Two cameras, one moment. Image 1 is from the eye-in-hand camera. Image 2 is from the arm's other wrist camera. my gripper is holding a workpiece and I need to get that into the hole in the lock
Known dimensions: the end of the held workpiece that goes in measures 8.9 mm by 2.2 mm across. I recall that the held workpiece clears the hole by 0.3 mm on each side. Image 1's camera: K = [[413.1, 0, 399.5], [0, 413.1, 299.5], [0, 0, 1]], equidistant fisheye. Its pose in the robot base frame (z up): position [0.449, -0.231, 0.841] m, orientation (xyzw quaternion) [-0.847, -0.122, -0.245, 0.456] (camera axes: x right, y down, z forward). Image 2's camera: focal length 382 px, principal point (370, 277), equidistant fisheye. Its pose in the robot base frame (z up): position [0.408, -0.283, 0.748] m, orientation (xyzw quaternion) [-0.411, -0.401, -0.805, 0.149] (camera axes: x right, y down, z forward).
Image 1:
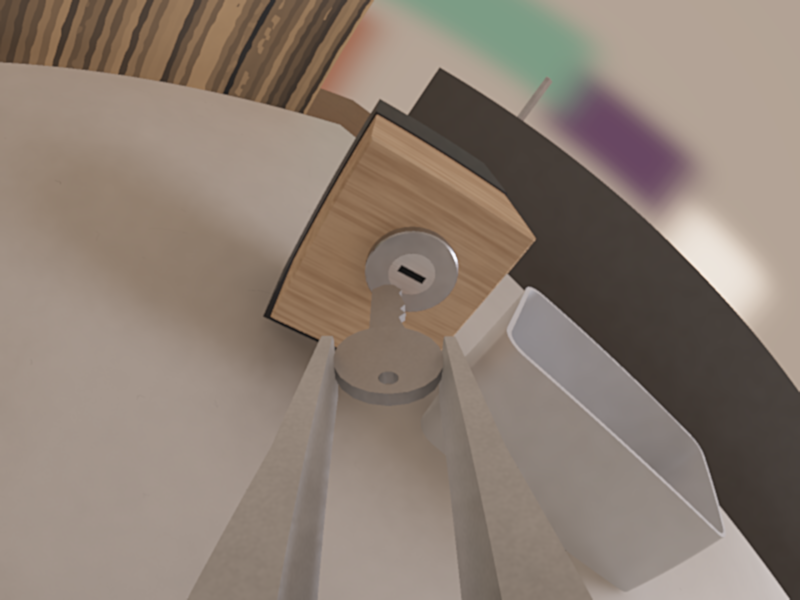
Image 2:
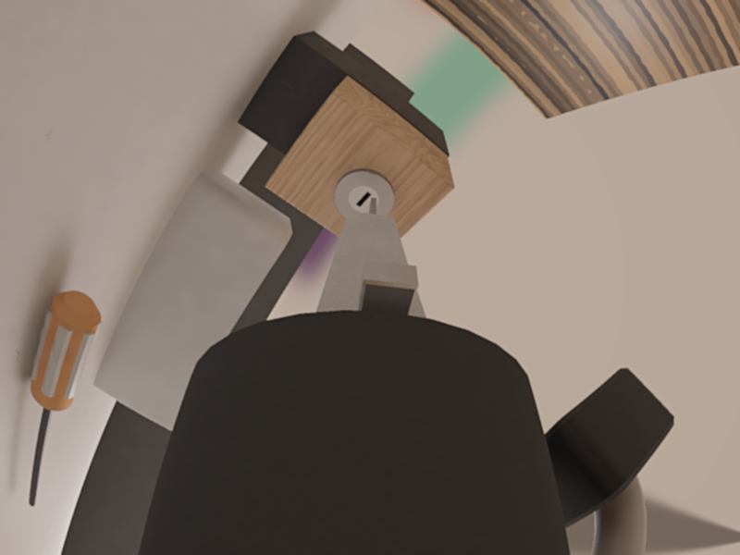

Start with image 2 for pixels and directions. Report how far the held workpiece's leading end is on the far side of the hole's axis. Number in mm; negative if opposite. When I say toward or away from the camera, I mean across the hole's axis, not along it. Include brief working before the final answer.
Image 2: tip at (372, 203), hole at (363, 199)
Image 1: tip at (388, 288), hole at (411, 274)
Let g be the gap along the axis, d the offset away from image 2's camera, and s the offset to the right in image 2
s ≈ 4.4 mm
In image 2 it looks 0.8 mm out along the axis: 0.48 g + 0.88 d - 0.02 s = 0.8
In image 1 it looks -6.8 mm across the axis (right is positive): 0.99 d + 0.15 s = -6.8
Solving: g = 15.7 mm, d = -7.5 mm
Final answer: -7.5
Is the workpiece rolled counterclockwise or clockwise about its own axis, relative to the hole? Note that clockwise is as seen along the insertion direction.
counterclockwise
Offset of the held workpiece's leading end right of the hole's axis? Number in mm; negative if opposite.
4.4
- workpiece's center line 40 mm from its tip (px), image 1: (388, 382)
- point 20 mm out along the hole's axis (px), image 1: (414, 310)
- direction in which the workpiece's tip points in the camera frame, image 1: [-0.02, -0.49, 0.87]
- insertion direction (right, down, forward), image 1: [-0.02, -0.55, 0.83]
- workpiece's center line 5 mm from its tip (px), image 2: (372, 208)
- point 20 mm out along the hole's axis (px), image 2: (358, 220)
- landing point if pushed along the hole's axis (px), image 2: (375, 187)
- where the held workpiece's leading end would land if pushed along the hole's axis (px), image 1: (388, 261)
